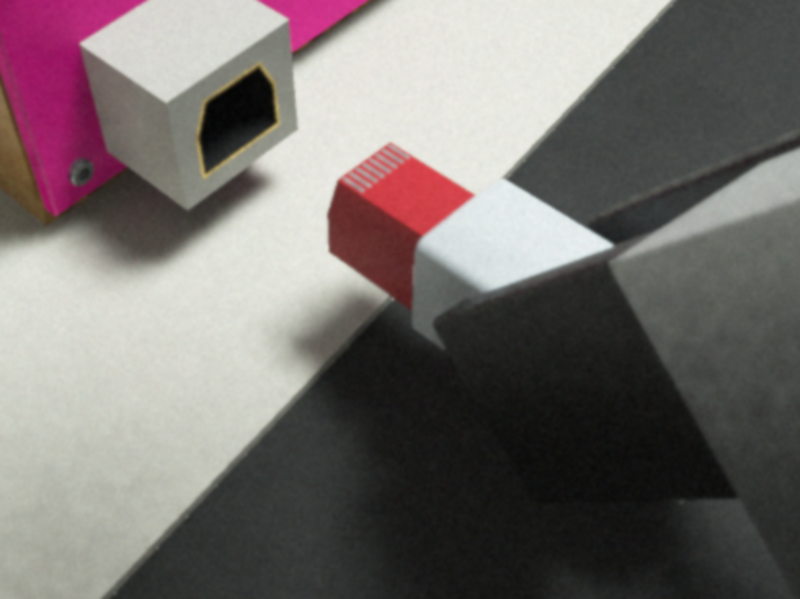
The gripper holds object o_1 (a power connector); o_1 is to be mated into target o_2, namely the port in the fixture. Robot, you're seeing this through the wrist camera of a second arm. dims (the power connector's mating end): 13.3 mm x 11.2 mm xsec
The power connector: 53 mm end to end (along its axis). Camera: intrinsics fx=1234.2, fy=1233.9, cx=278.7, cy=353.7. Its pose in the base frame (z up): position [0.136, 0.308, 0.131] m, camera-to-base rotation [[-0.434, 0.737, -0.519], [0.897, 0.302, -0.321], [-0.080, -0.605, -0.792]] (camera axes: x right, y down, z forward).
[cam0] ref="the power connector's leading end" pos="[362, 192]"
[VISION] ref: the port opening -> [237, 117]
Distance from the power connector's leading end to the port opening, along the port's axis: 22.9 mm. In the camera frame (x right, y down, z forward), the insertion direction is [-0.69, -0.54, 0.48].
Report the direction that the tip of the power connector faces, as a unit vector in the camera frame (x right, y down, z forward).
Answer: [-0.69, -0.54, 0.48]
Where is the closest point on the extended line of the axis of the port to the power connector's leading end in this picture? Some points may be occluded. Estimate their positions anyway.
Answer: [360, 198]
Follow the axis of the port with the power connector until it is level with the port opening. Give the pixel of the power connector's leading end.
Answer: [239, 111]
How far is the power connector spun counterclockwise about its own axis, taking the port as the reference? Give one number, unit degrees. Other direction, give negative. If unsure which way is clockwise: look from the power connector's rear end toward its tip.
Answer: -2.1
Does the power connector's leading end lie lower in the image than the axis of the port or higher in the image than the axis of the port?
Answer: Higher
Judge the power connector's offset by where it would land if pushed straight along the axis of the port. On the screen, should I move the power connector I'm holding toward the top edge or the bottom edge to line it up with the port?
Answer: bottom
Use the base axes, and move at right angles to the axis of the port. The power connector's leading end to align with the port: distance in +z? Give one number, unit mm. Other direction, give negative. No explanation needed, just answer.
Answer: -0.7
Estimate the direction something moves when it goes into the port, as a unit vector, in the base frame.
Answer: [-0.35, -0.94, 0.00]
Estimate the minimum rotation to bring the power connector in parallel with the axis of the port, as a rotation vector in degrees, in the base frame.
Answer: [0, 0, 0]
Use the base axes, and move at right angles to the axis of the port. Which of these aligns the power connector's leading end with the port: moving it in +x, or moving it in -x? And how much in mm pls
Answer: +x, 0.5 mm
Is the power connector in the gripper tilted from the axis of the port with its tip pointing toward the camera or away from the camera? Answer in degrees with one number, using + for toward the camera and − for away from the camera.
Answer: 0.0
